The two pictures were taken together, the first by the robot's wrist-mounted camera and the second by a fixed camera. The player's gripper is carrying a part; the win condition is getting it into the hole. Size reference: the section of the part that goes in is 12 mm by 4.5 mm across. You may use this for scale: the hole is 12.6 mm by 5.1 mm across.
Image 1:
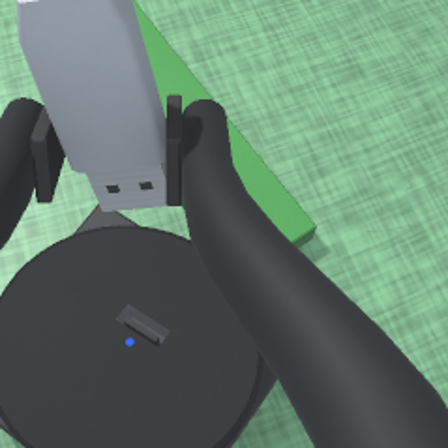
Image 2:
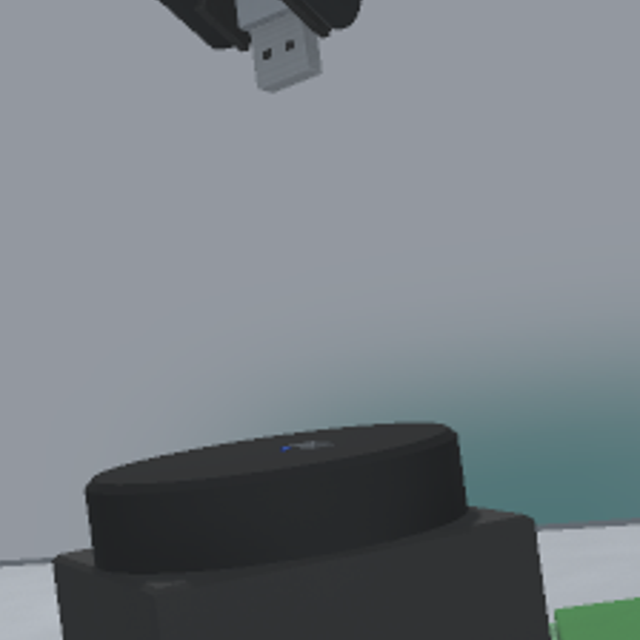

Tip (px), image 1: [138, 199]
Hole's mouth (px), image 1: [142, 325]
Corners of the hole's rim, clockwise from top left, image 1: [127, 303], [170, 330], [158, 347], [115, 319]
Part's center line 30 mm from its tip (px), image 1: [89, 61]
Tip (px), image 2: [289, 81]
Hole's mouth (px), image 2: [312, 444]
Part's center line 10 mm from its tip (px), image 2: [283, 31]
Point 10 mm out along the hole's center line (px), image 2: [305, 390]
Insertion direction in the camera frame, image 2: [0.14, 0.99, 0.00]
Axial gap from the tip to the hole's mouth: 66.2 mm
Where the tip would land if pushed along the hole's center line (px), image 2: [339, 440]
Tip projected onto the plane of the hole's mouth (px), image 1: [156, 310]

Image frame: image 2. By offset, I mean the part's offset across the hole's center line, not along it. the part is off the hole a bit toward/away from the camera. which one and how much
away, 1.4 mm

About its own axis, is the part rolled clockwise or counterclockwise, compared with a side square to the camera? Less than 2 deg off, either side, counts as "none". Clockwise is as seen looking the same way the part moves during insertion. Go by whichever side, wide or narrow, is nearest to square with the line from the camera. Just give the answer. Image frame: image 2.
Clockwise

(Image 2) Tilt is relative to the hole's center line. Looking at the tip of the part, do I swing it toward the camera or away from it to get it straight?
Away

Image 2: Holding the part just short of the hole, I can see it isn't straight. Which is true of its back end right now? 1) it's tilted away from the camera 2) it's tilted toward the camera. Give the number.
1

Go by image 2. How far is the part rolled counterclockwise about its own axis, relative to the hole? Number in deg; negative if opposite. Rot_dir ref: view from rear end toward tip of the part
34.4

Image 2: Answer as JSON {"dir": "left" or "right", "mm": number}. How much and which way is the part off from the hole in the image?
{"dir": "right", "mm": 4.9}

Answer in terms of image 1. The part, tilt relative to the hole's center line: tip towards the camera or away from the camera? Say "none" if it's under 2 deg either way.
Towards
